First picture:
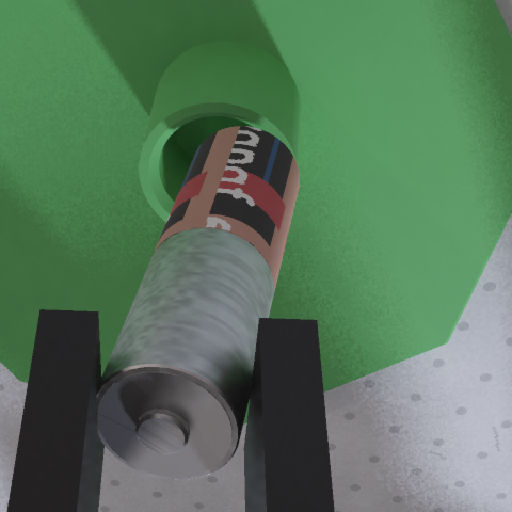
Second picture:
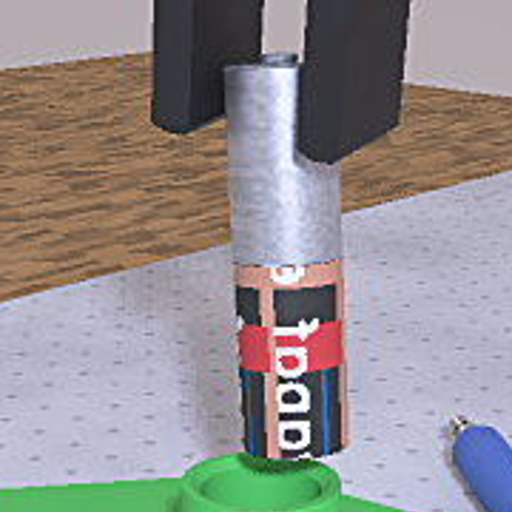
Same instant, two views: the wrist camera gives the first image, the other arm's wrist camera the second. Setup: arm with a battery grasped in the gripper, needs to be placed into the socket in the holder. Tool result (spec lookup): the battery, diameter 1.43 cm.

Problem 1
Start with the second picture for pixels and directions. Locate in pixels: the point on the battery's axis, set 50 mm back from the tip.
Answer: [279, 63]
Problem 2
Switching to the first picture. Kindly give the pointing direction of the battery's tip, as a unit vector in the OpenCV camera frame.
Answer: [0.18, -0.64, 0.75]
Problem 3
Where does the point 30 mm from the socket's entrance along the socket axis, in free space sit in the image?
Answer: [197, 318]
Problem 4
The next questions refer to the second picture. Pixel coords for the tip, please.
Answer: [296, 447]
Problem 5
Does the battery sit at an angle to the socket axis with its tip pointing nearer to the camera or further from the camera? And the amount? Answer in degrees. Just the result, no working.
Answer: Nearer, 6°
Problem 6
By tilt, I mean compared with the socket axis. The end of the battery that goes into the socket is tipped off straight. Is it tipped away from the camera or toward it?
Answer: toward
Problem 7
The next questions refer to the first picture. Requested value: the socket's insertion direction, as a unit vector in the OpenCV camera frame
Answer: [0.09, -0.71, 0.70]
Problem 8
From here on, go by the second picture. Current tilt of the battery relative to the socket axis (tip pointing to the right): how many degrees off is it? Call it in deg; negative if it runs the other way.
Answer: +3
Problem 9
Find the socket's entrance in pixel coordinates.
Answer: [260, 480]
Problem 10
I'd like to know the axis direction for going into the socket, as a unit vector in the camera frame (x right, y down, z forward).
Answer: [-0.02, 0.93, 0.37]
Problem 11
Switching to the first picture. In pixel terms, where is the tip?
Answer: [245, 176]
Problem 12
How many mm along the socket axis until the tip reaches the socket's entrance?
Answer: 4.4 mm
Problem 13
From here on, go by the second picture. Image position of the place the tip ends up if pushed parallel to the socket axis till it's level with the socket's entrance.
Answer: [295, 477]
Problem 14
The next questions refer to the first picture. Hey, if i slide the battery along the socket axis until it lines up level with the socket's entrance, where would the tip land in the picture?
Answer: [247, 158]
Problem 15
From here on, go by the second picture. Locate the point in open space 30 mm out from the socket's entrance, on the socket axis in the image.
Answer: [262, 263]
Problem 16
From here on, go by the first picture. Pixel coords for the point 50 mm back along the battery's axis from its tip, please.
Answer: [164, 427]
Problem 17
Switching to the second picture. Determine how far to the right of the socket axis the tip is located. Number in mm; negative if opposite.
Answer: +4.7
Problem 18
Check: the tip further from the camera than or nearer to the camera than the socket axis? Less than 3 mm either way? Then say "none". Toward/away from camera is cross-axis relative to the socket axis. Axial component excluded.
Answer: none
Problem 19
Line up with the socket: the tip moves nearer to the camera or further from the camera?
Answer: Nearer
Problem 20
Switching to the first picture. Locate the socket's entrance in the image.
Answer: [217, 175]
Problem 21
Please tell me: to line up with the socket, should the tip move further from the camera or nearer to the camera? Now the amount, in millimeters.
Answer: Further, 3.2 mm
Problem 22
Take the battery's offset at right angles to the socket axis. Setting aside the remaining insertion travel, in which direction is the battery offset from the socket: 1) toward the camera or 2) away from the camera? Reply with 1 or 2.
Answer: 1
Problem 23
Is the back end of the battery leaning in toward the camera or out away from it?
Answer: toward
